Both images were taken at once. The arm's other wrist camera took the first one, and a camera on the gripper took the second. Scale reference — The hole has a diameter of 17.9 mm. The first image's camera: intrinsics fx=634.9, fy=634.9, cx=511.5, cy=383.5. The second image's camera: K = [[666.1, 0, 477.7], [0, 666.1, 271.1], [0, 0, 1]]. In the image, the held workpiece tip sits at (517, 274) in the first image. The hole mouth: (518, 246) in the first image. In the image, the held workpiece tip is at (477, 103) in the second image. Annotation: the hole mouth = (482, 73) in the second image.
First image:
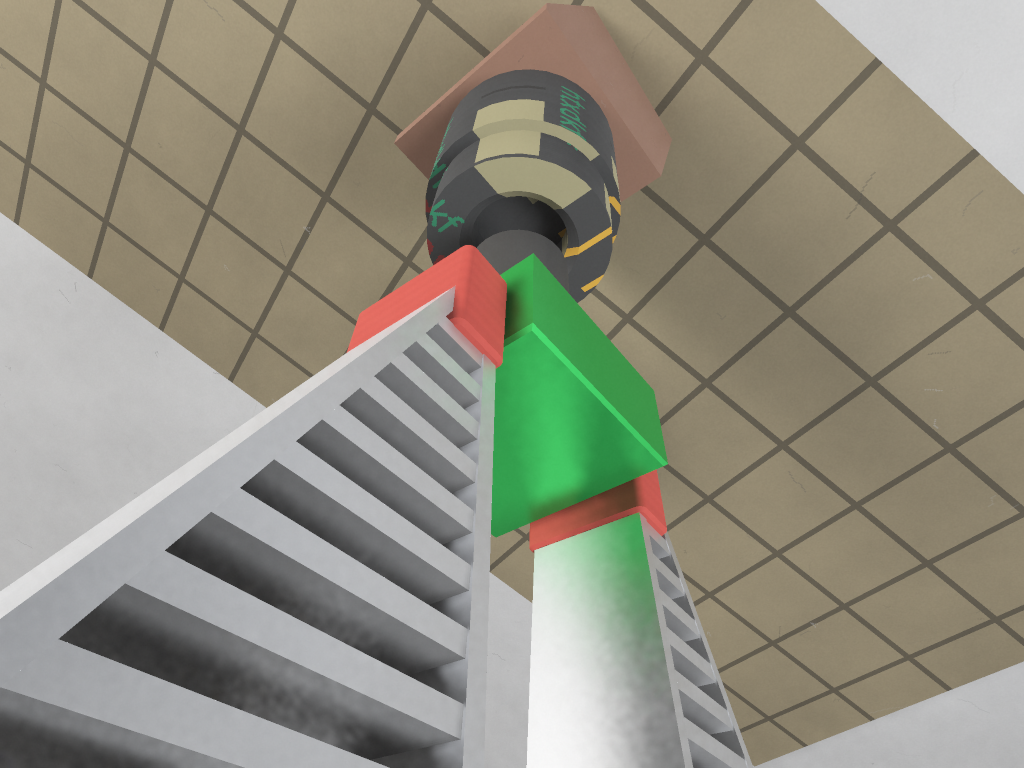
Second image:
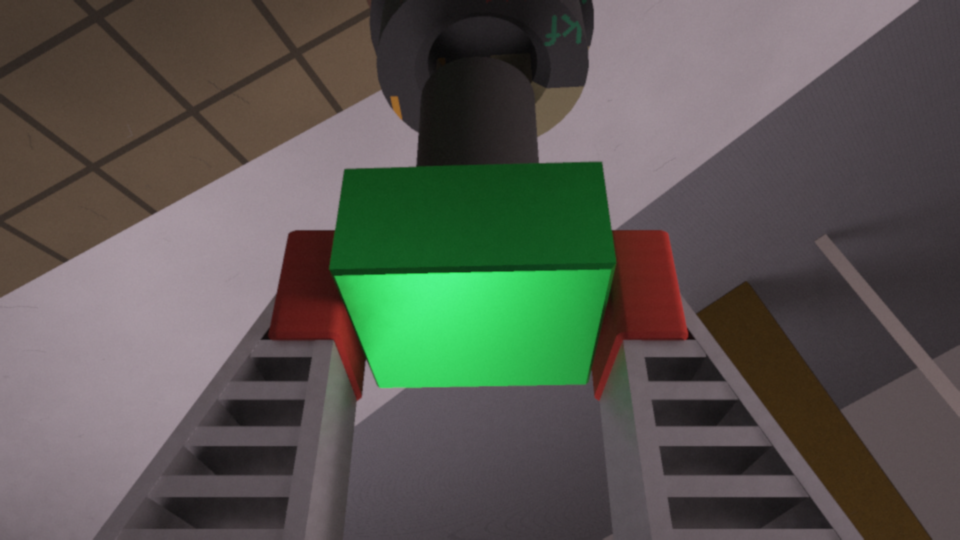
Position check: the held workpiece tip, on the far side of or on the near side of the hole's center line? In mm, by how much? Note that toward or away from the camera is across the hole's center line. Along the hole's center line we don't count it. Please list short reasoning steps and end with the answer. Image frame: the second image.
The second image: tip at (477, 103), hole at (482, 73)
The first image: tip at (517, 274), hole at (518, 246)
Let g be the gap along the axis, d the offset away from the second image's camera, and s the offset to the right in the second image
s ≈ -0.8 mm
In the second image it looks 4.4 mm out along the axis: 0.61 g + 0.79 d = 4.4
In the first image it looks 4.8 mm out along the axis: 0.54 g - 0.56 d - 0.63 s = 4.8
Solving: g = 7.6 mm, d = -0.3 mm
Final answer: 0.3 mm to the near side
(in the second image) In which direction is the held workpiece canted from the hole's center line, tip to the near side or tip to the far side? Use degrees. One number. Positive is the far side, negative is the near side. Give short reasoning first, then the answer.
Tip at (477, 103)
30 mm back along its center line: (477, 264)
If it were straight, that would be at (479, 258)
The difference has a component of 5.5 px to the far side
At about 4.65 px/mm, that's 5.5 / 4.65 = 1.2 mm
Its tail end leans asin(1.2 / 30) = 2° that way, so its tip points to the near side
Final answer: -2
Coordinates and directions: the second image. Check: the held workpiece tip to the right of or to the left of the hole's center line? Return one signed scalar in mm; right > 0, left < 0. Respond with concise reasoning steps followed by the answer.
Tip at (477, 103), hole at (482, 73)
Gap along the axis ≈ 7.7 mm
Pushed straight in, it lands at (477, 71)
Its miss has a component of 5.2 px left
Scale that way ≈ 6.2 px/mm
Offset = 5.2 / 6.2 = 0.8 mm
Final answer: -0.8
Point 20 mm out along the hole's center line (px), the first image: (511, 313)
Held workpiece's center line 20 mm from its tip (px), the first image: (514, 347)
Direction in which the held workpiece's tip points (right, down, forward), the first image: [0.03, -0.69, 0.73]
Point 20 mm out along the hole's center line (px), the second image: (484, 161)
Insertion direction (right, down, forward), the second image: [-0.01, -0.81, 0.59]
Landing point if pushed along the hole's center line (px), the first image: (520, 250)
